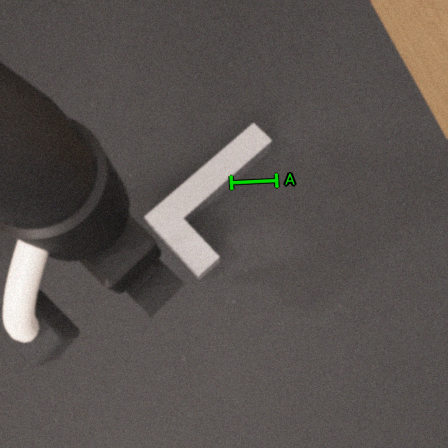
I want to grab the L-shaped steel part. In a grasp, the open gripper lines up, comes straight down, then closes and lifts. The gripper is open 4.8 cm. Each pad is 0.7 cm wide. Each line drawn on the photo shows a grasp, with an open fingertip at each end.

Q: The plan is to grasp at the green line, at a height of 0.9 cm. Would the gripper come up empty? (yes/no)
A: yes
